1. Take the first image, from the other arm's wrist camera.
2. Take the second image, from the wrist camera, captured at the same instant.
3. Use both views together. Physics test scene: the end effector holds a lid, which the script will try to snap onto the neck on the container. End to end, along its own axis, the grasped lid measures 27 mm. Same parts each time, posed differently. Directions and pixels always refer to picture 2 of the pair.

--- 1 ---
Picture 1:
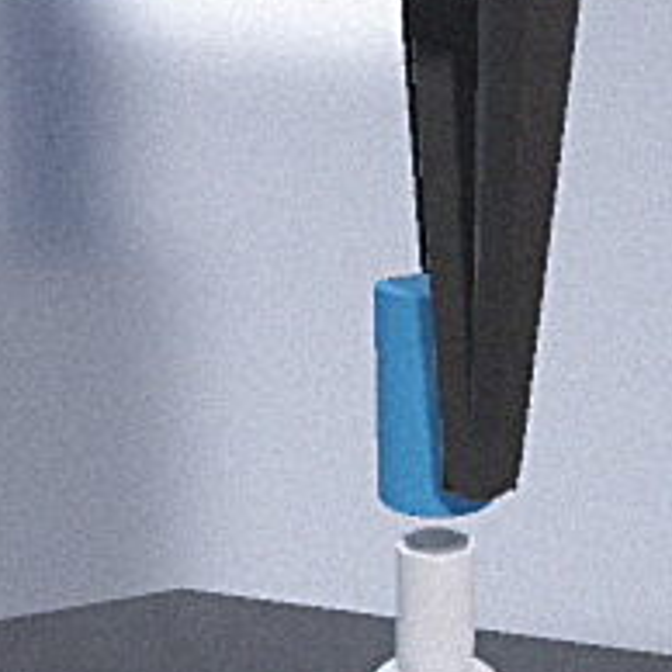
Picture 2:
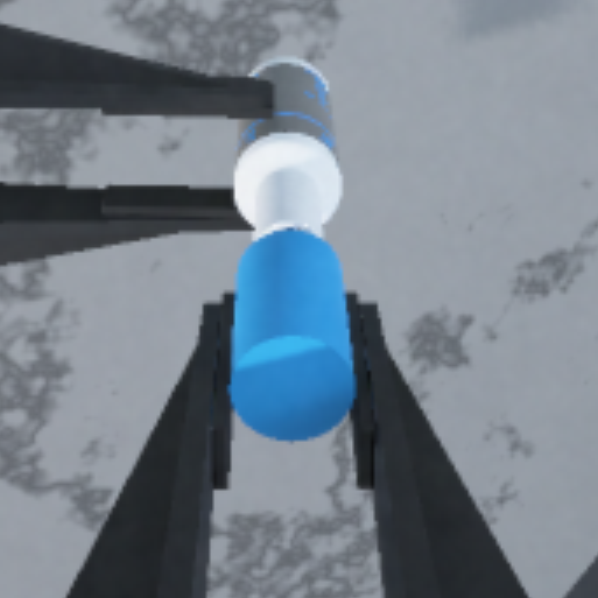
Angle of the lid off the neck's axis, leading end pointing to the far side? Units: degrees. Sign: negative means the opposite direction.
0
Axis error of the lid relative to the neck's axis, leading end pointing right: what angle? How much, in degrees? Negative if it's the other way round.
0
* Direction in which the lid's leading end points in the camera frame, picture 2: [0.00, -0.35, 0.94]

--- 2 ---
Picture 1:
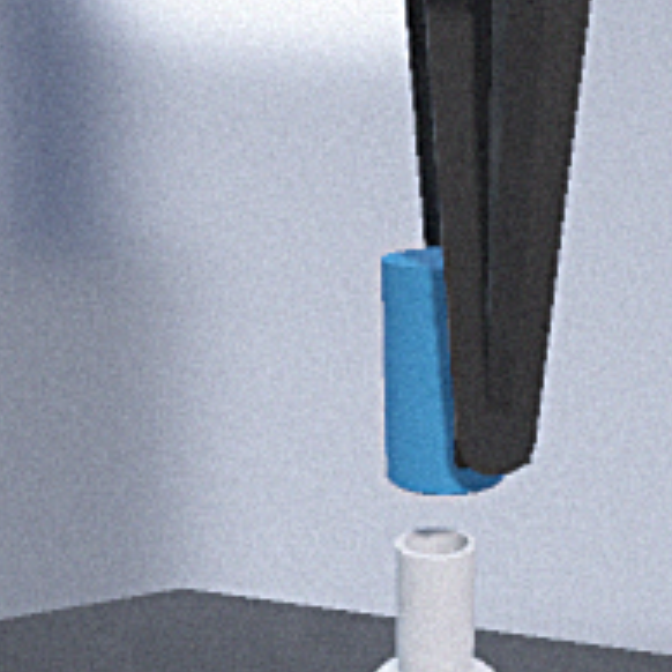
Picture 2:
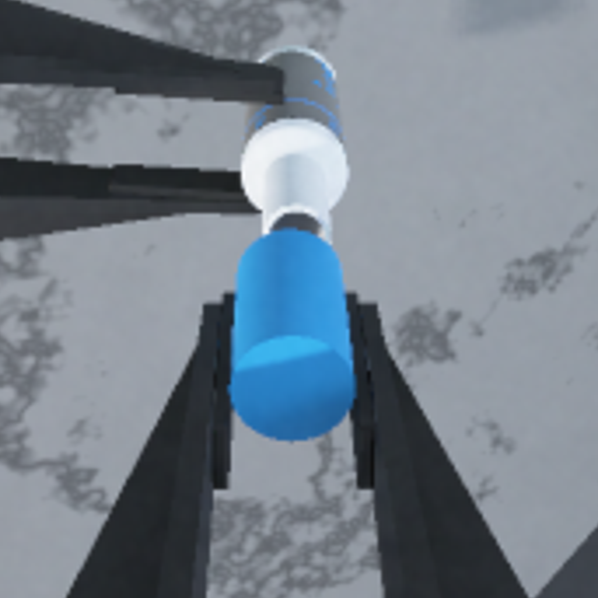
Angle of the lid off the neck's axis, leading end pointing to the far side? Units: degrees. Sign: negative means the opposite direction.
0
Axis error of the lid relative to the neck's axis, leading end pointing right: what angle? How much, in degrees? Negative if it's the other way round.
0
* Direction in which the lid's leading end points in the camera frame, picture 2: [0.00, -0.35, 0.94]

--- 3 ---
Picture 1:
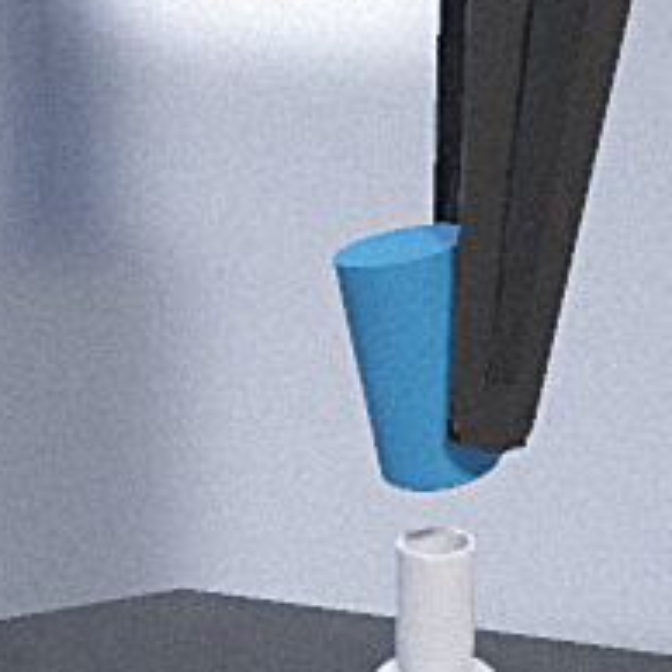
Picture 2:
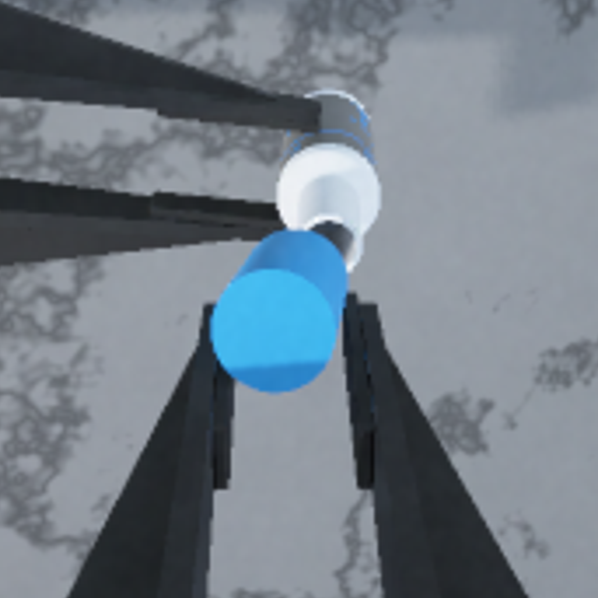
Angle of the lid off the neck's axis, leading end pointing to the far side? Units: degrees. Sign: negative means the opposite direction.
11
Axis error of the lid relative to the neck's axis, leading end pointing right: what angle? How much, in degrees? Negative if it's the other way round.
5
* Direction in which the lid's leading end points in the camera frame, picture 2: [0.12, -0.05, 0.99]

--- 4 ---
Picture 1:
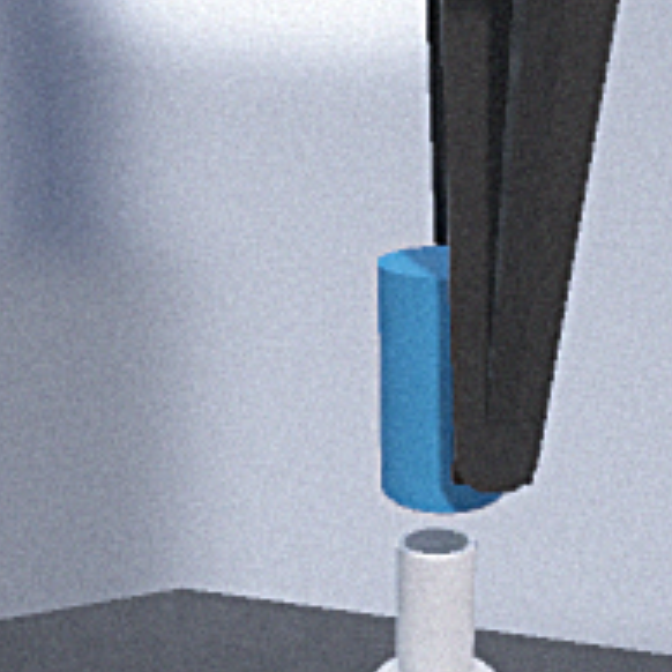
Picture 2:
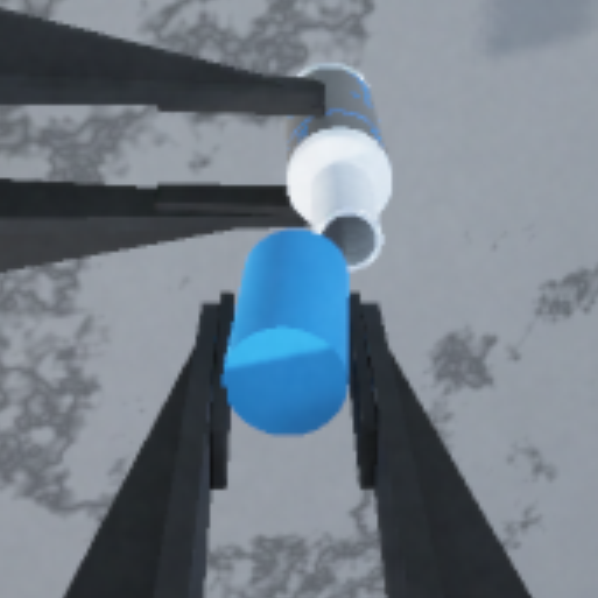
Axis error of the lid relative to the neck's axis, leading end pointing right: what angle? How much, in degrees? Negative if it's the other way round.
4
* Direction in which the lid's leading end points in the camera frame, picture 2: [0.07, -0.31, 0.95]

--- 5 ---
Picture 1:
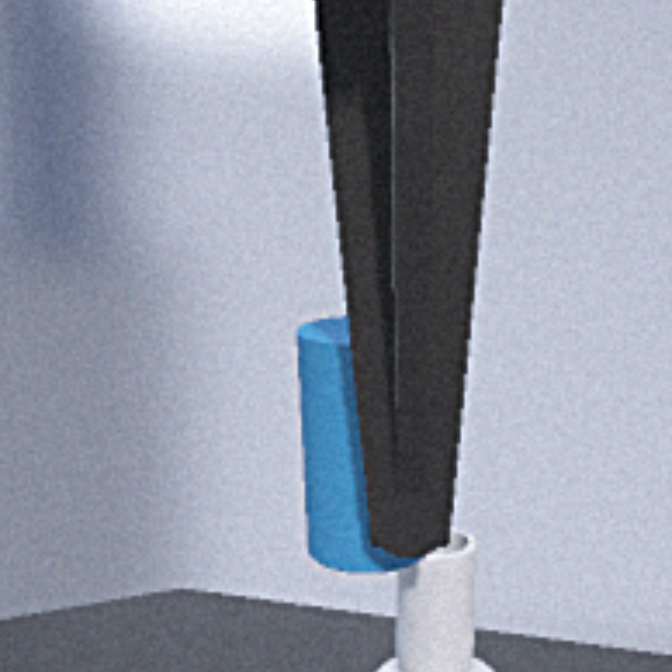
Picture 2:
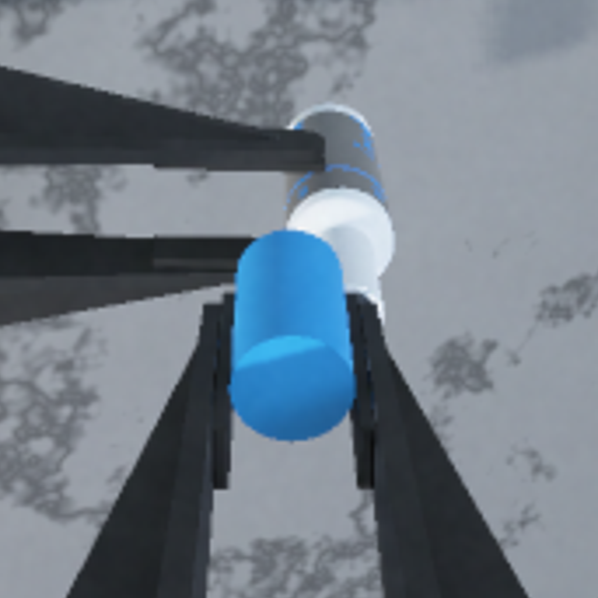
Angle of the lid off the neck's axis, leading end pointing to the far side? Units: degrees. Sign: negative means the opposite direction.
0
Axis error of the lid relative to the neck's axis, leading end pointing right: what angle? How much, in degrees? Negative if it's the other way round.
0
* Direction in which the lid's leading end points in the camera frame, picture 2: [0.00, -0.35, 0.94]

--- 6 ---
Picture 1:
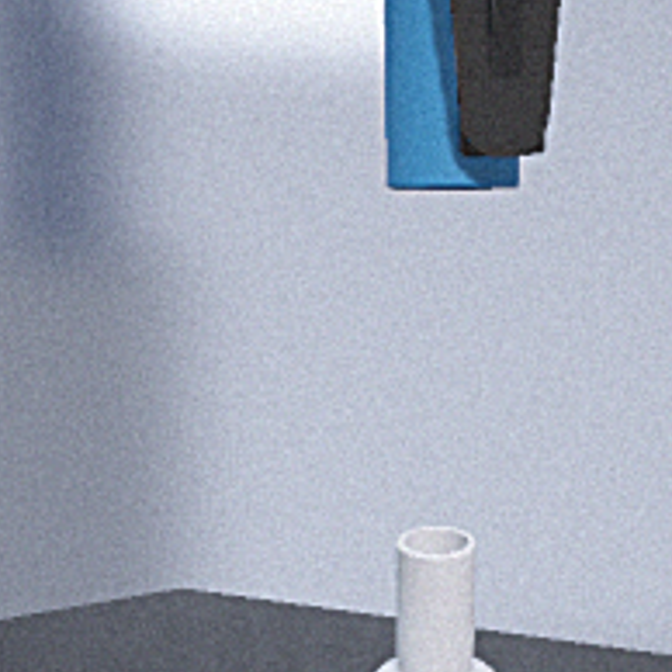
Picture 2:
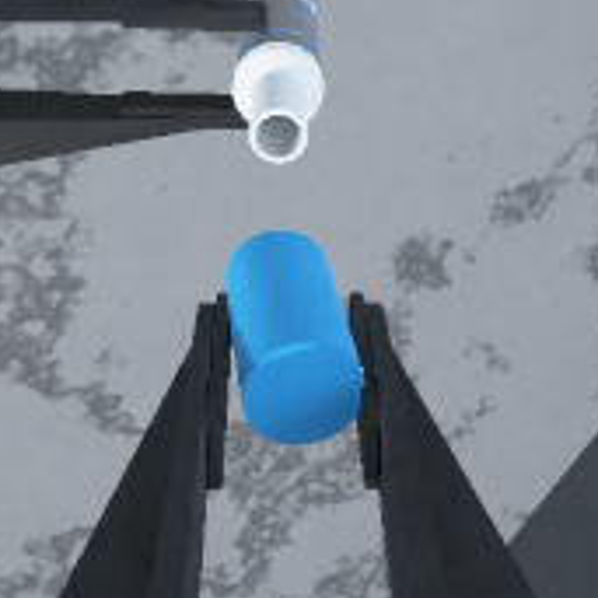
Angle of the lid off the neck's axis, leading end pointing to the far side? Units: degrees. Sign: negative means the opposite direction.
0
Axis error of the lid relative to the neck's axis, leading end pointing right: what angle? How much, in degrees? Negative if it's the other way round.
-7
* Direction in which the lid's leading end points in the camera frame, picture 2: [-0.12, -0.37, 0.92]
